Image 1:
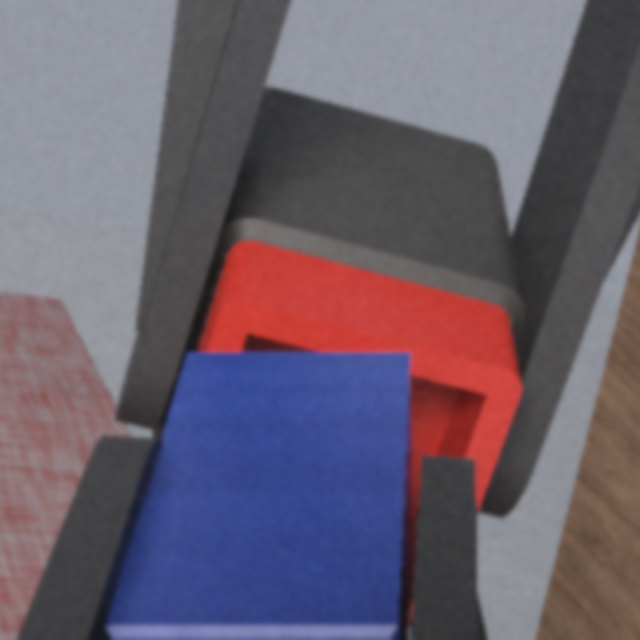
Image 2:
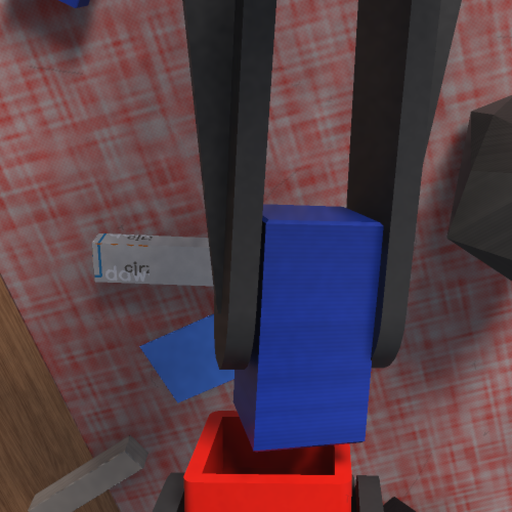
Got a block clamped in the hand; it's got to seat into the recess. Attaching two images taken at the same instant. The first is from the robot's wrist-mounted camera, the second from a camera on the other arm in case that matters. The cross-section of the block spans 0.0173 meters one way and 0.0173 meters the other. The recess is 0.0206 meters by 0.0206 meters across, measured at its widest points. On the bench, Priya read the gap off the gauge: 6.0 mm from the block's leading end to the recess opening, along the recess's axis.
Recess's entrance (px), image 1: [332, 469]
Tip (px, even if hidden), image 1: [302, 447]
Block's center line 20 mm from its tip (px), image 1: [278, 606]
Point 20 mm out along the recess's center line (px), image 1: [328, 626]
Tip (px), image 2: [295, 423]
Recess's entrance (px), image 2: [273, 443]
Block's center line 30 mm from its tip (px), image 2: [307, 239]
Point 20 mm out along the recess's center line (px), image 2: [274, 330]
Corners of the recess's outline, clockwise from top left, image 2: [222, 416], [334, 418], [335, 475], [201, 473]
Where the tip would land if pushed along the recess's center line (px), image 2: [295, 458]
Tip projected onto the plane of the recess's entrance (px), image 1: [304, 407]

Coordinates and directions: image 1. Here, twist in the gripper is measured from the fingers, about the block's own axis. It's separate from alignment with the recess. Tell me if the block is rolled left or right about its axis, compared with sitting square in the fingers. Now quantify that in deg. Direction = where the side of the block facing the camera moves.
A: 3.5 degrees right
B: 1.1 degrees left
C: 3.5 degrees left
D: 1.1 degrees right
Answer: C

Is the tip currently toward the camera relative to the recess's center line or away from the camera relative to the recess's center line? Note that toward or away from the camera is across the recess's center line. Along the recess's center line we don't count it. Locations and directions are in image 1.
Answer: Toward

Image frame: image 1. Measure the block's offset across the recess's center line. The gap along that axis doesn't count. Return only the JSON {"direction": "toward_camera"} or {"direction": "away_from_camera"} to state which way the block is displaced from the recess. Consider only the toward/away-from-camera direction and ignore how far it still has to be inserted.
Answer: {"direction": "toward_camera"}

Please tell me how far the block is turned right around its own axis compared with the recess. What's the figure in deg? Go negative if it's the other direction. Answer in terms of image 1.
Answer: -17.7

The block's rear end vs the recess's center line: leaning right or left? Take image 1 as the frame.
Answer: Left
